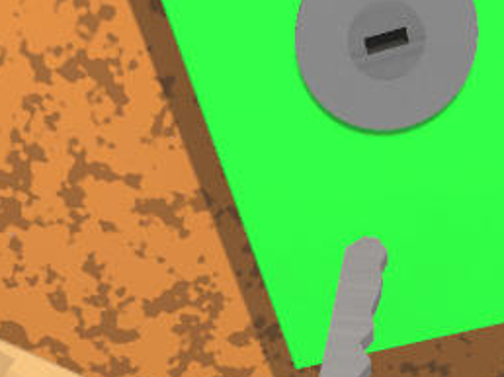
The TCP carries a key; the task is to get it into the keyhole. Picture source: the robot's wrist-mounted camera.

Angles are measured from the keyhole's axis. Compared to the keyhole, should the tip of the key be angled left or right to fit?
Left.

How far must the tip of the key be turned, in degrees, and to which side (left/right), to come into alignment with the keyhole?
8.2 degrees, left

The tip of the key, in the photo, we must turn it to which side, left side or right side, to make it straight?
left

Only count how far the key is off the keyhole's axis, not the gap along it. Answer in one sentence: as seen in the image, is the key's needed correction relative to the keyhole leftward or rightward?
Its needed correction is rightward.

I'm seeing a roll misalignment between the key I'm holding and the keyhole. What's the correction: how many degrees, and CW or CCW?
15.1° CCW

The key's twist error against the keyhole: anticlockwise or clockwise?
The twist error is clockwise.

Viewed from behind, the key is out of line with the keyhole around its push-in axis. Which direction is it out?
Clockwise

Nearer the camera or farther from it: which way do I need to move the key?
Nearer the camera.

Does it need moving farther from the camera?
No.

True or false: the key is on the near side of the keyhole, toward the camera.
False

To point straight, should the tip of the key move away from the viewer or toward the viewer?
away

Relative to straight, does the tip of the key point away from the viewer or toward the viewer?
toward

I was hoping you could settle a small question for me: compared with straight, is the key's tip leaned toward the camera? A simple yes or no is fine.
Yes
